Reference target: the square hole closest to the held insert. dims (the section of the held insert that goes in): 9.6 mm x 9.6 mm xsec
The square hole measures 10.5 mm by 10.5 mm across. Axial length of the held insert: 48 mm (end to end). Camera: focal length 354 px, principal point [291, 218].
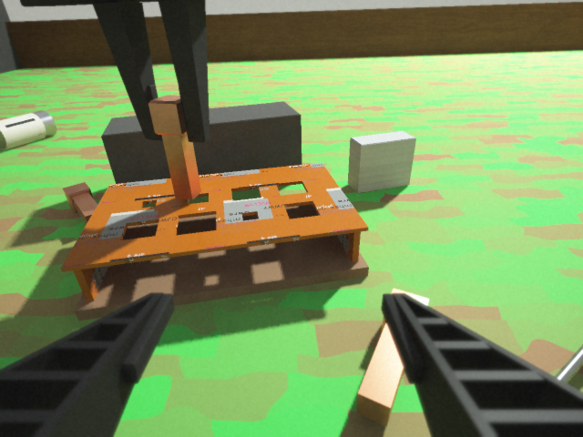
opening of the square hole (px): [198, 198]
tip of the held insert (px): [188, 195]
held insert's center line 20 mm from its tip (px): [181, 158]
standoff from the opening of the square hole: 1.9 mm
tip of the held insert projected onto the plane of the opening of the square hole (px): [189, 198]

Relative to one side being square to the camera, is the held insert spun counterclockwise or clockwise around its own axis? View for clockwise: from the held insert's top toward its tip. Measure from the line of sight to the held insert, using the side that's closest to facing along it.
clockwise

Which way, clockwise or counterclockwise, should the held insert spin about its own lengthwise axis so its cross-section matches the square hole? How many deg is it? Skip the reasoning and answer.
25 degrees counterclockwise

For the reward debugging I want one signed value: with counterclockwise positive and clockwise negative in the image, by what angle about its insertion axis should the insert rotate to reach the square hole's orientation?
25°

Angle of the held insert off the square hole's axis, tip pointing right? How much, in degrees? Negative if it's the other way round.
0

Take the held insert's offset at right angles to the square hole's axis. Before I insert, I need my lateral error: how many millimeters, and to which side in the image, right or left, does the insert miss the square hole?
4.4 mm, left

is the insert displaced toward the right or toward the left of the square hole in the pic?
toward the left
